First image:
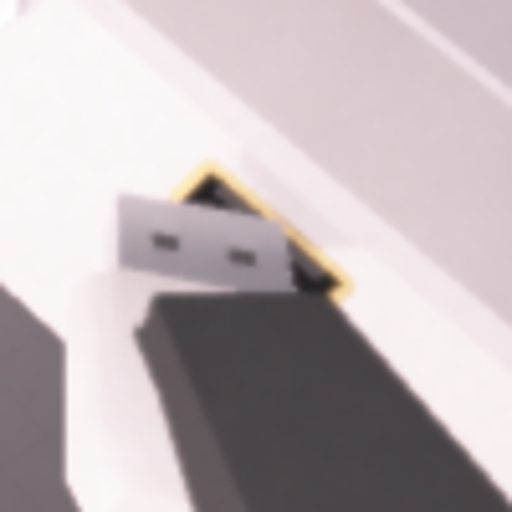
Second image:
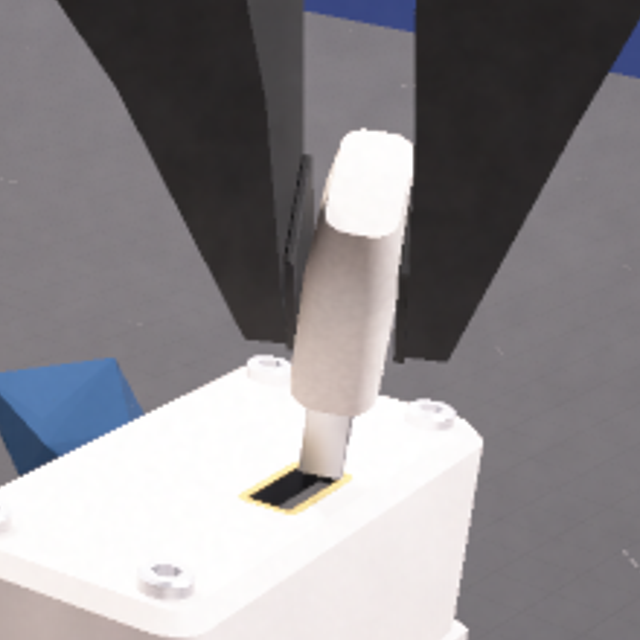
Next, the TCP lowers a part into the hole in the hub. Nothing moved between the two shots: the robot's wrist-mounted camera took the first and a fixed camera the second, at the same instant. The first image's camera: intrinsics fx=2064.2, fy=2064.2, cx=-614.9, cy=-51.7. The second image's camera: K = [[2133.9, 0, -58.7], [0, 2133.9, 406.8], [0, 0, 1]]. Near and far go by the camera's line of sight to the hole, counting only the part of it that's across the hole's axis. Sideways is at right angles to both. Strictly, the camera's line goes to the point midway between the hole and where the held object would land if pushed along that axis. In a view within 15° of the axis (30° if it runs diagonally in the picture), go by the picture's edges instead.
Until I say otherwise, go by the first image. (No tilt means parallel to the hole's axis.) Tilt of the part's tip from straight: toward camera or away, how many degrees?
Away, 12°
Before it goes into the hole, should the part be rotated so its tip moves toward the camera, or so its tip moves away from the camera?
It should be rotated so its tip moves toward the camera.
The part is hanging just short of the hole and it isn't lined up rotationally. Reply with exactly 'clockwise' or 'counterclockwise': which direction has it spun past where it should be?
counterclockwise
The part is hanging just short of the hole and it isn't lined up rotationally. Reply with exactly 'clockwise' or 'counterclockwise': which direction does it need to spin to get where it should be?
clockwise
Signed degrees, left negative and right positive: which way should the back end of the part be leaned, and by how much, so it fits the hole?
-25°
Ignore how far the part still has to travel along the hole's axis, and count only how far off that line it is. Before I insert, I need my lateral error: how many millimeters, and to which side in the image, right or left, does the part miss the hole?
4.2 mm, left
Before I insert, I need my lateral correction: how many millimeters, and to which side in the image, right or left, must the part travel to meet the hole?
4.2 mm, right
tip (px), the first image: [192, 227]
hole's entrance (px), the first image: [259, 242]
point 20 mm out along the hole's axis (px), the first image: [138, 376]
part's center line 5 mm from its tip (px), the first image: [195, 268]
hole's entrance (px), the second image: [296, 486]
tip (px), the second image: [328, 432]
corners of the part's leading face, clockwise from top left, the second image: [316, 385], [360, 393], [342, 481], [296, 472]
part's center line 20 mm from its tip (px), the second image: [352, 290]
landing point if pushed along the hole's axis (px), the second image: [322, 477]
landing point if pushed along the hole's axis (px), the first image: [220, 198]
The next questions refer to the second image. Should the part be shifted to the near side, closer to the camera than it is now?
Yes
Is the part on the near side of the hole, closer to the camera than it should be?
No
